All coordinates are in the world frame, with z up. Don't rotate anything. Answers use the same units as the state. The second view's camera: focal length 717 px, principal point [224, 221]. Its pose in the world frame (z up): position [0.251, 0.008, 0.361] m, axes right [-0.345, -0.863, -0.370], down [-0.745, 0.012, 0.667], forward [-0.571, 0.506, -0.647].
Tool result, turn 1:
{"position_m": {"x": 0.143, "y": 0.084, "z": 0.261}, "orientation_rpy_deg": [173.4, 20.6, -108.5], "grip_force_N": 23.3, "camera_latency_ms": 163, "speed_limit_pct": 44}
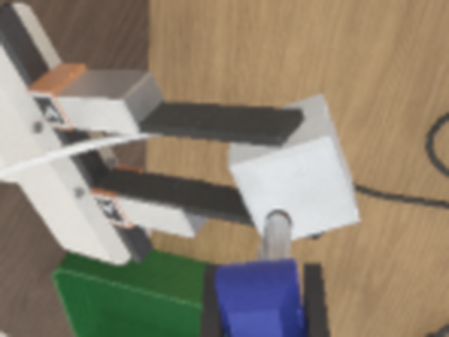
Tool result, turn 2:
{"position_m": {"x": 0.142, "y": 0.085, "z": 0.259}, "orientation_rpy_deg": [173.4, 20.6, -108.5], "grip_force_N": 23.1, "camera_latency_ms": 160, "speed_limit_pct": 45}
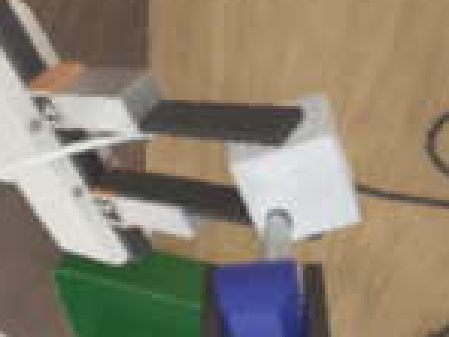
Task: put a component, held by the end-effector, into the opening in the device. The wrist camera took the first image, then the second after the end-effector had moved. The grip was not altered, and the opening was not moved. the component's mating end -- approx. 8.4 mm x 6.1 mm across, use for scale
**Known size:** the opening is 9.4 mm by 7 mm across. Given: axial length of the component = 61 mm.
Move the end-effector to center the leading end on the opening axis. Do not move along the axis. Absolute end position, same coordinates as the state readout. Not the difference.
{"x": 0.136, "y": 0.087, "z": 0.260}
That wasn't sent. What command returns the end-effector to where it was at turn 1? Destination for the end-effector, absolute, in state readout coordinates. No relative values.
{"x": 0.143, "y": 0.084, "z": 0.261}
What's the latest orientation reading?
[173.4, 20.6, -108.5]
